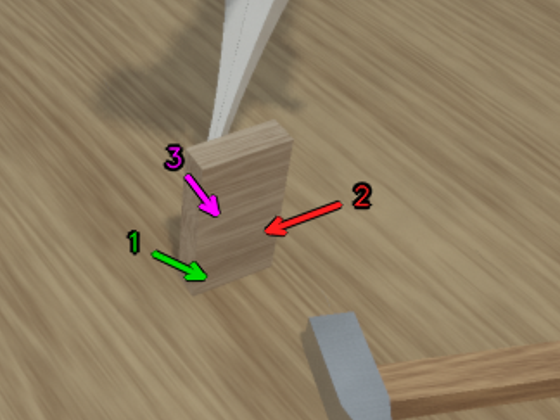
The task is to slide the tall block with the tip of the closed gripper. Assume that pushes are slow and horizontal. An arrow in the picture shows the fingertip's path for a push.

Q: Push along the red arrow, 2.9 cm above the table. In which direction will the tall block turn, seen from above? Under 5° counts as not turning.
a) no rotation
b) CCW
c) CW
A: a
